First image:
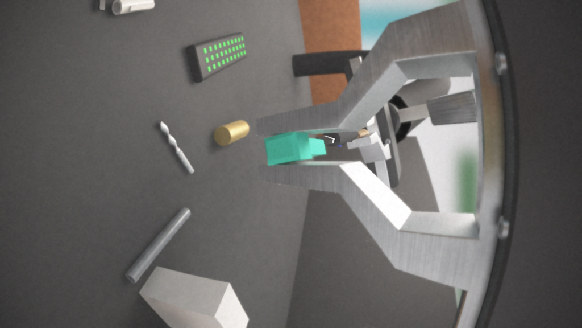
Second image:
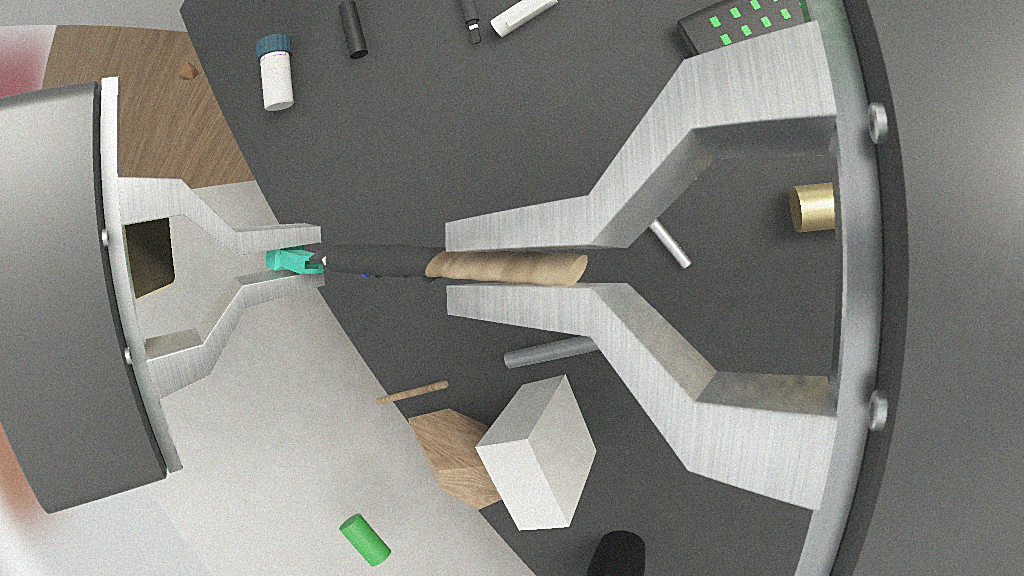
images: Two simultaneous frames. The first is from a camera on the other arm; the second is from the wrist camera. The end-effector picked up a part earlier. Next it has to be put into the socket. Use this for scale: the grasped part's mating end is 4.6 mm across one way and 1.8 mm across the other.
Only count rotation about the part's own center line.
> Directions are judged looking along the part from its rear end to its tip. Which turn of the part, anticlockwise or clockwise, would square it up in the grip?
clockwise
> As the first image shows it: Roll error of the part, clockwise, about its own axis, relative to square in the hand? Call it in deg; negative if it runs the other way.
30
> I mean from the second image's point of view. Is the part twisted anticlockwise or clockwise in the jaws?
anticlockwise
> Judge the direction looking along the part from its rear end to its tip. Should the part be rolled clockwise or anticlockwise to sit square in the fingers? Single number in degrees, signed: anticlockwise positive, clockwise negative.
-30
